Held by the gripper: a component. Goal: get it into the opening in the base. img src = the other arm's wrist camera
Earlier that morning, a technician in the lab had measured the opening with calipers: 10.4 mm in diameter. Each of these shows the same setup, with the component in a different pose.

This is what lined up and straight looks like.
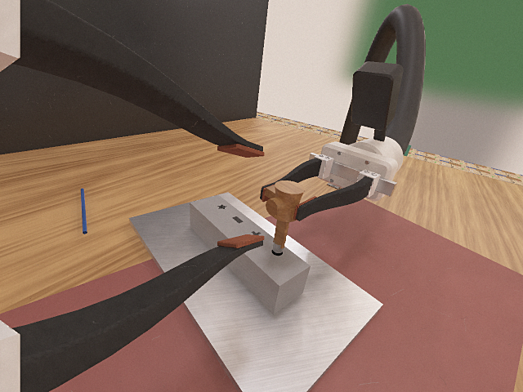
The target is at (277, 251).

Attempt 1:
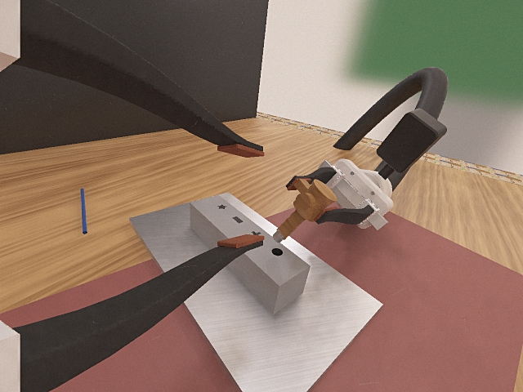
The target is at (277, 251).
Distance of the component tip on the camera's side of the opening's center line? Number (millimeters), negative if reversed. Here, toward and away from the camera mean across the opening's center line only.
-4.3
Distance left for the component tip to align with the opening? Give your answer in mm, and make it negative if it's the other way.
-2.7
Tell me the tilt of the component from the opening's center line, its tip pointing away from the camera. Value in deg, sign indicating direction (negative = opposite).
0.1
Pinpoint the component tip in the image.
(276, 238)
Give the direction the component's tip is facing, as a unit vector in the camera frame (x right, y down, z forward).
[-0.57, 0.68, 0.46]

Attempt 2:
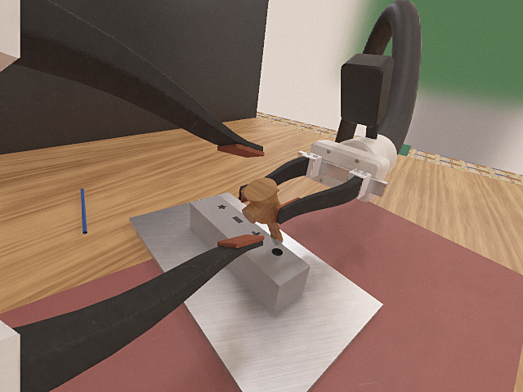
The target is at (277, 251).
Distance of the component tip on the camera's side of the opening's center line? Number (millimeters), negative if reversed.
1.1
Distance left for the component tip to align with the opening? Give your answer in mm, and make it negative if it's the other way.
-1.2
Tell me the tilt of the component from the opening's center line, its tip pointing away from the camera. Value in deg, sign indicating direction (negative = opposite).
19.9
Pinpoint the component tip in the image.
(278, 240)
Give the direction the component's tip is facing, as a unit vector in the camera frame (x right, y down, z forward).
[0.24, 0.70, 0.67]

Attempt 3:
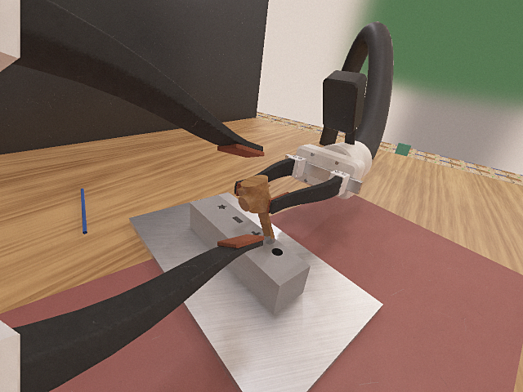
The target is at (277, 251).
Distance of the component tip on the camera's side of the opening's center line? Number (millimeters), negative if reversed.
-11.0
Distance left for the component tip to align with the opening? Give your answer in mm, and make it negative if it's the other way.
-7.8
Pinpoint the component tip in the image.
(270, 241)
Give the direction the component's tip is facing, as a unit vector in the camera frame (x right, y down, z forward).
[0.23, 0.88, 0.41]

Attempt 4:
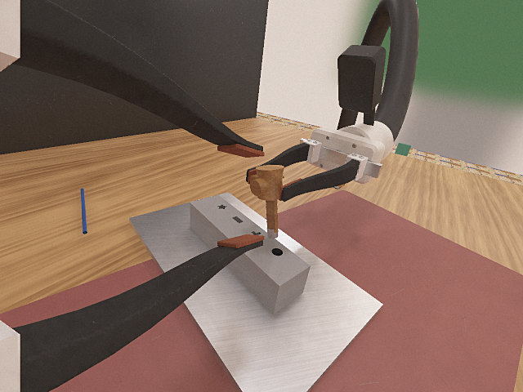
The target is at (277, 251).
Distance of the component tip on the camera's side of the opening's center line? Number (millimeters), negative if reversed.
-5.7
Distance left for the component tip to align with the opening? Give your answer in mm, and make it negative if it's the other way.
-6.4
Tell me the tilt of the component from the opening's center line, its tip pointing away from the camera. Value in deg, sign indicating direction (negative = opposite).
-9.1
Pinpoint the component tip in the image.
(272, 236)
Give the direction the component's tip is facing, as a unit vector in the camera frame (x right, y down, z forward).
[0.05, 0.95, 0.29]

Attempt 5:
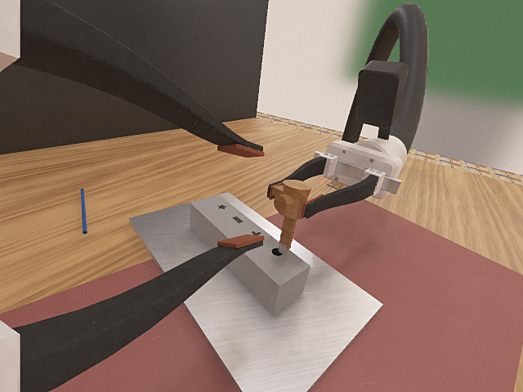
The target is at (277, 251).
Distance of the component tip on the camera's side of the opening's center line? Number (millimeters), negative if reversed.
1.5
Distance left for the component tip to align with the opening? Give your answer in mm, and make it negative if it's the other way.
5.3
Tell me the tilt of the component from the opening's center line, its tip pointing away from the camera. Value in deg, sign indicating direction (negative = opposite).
-6.6
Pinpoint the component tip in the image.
(283, 251)
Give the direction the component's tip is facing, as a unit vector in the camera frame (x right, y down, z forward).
[-0.15, 0.92, 0.36]
